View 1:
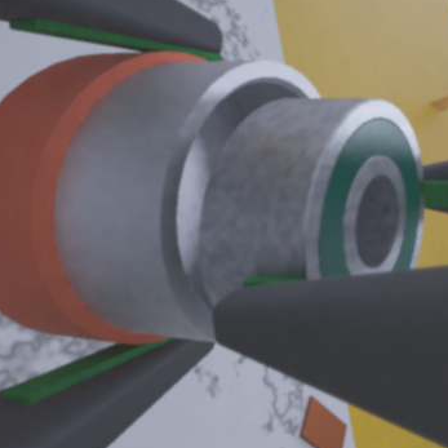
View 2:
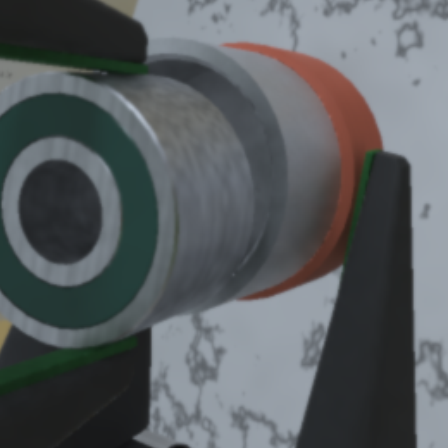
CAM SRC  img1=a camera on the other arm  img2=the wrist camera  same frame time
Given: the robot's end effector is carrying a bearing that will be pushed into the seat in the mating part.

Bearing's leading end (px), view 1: (293, 214)
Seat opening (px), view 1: (274, 197)
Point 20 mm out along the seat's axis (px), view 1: (402, 203)
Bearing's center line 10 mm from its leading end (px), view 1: (356, 219)
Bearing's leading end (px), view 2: (149, 195)
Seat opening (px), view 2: (165, 176)
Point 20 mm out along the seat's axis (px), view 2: (32, 186)
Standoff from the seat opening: 4.4 mm
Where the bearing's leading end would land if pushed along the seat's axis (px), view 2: (173, 193)
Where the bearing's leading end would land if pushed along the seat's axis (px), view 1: (266, 212)
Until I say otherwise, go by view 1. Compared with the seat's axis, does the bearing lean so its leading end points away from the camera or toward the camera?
Away
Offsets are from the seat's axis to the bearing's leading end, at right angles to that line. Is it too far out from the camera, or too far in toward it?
Too far in toward the camera, 1.6 mm.
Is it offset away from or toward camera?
Toward
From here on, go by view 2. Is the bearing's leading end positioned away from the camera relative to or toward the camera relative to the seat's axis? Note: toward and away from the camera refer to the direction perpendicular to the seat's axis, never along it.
Toward
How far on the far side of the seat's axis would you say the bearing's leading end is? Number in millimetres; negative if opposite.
-1.2
